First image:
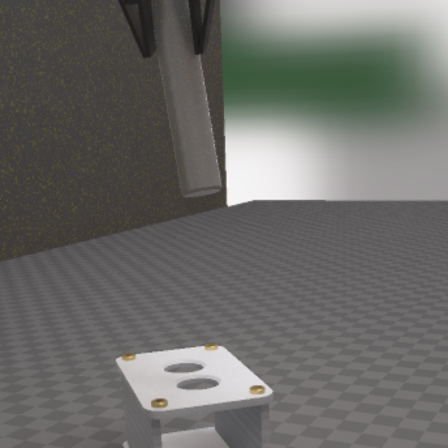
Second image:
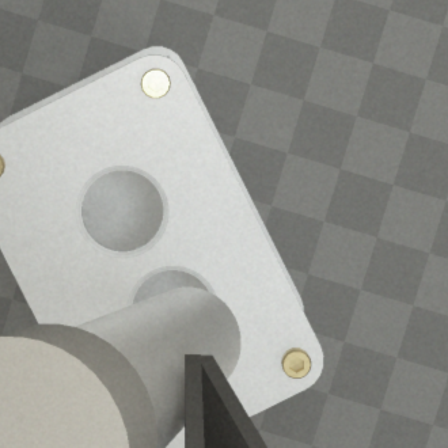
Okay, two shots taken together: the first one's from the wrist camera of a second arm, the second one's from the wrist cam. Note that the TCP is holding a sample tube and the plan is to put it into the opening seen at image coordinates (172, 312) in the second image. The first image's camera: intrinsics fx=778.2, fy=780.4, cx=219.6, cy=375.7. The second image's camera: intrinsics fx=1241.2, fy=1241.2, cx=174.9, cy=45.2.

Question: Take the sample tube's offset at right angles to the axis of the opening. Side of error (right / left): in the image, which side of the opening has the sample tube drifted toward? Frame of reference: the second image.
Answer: Right
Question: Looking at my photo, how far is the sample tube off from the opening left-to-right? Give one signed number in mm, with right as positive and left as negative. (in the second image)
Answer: +2 mm
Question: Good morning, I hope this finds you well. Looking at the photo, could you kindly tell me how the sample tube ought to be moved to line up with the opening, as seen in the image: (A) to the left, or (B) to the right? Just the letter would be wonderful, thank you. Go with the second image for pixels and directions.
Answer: A
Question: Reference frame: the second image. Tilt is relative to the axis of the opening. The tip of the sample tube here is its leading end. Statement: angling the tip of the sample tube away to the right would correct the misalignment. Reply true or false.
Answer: false
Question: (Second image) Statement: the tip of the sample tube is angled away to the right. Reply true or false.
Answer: true
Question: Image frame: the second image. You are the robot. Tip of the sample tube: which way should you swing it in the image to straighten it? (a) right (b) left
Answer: b
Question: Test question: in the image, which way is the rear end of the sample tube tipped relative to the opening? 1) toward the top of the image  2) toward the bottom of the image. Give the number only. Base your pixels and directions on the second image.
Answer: 1
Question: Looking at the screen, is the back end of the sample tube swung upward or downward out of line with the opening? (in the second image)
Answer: upward
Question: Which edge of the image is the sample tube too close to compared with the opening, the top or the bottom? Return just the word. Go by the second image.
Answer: top
